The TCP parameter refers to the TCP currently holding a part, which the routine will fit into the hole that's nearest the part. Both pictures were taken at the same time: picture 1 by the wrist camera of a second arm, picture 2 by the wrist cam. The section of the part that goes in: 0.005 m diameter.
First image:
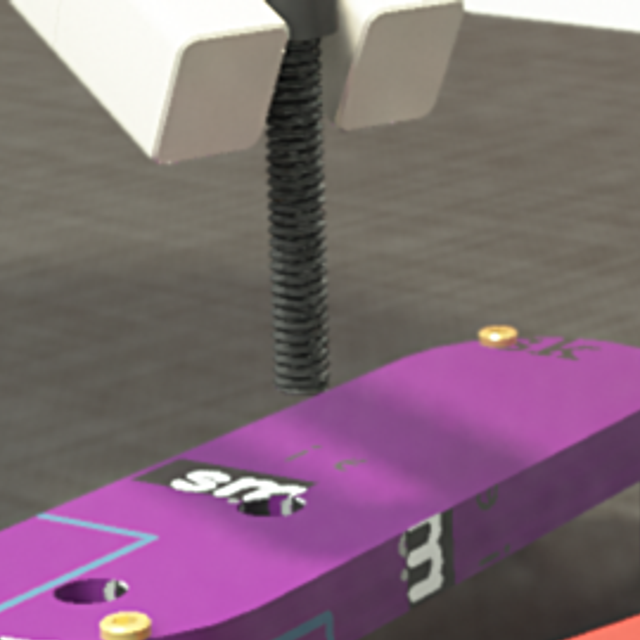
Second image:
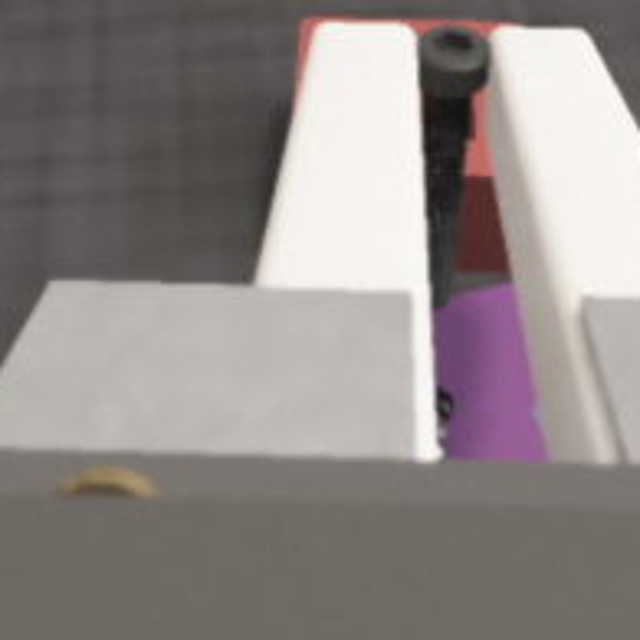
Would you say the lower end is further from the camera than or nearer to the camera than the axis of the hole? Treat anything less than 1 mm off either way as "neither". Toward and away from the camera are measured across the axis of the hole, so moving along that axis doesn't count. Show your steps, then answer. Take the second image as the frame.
The second image: lower end at (429, 296), hole at (427, 405)
The first image: lower end at (302, 386), hole at (270, 505)
Let g be the gap along the axis, d the offset away from the second image's camera, and s the offset to the right in the second image
s ≈ -0.4 mm
In the second image it looks 11.7 mm out along the axis: 0.6 g + 0.8 d = 11.7
In the first image it looks 10.1 mm out along the axis: 0.95 g - 0.27 d - 0.17 s = 10.1
Solving: g = 12.1 mm, d = 5.5 mm
Answer: further
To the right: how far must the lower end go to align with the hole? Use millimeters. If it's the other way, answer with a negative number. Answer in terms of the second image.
0.4
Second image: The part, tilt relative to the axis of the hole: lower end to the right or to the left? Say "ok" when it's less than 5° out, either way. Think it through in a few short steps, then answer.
Lower end at (429, 296)
30 mm back along its center line: (450, 81)
If it were straight, that would be at (440, 98)
The difference has a component of 8.5 px to the right
At about 9.89 px/mm, that's 8.5 / 9.89 = 0.9 mm
Its top leans asin(0.9 / 30) = 2° that way, so its lower end points to the left
Answer: ok
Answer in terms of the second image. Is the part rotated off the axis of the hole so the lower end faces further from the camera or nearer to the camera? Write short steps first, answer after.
If it were straight, the part would be seen about 41° from end-on
It's seen about 46° from end-on
Its top leans 46 - 41 = 5° further from the camera, so its lower end points nearer to the camera
Answer: nearer
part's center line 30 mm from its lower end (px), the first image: (291, 39)
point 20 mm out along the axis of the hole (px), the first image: (256, 286)
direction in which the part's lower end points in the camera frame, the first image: [-0.02, 0.88, 0.47]
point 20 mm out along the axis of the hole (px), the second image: (434, 287)
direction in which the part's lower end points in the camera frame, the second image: [-0.06, 0.85, 0.52]
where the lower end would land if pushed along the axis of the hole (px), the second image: (426, 365)
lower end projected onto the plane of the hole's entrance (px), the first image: (309, 519)
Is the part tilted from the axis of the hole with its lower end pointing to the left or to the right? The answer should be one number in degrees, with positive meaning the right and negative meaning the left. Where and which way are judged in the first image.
-1
